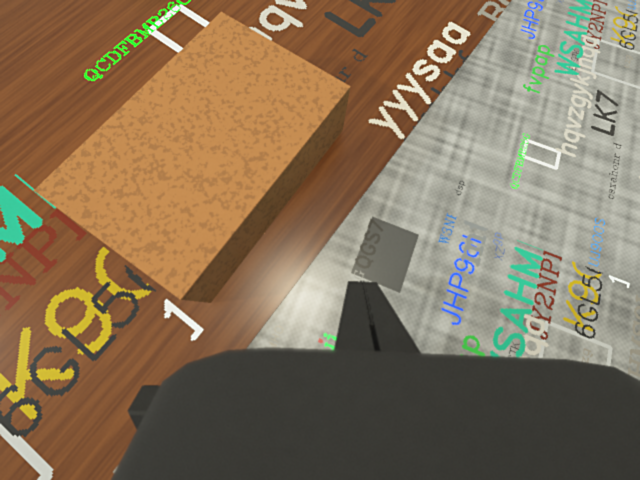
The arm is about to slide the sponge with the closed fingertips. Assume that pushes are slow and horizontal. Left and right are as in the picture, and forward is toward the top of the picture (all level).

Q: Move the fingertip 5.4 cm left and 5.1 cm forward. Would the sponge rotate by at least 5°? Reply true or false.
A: false

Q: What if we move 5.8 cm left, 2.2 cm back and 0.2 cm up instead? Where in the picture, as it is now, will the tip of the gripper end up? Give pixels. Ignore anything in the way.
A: (183, 354)
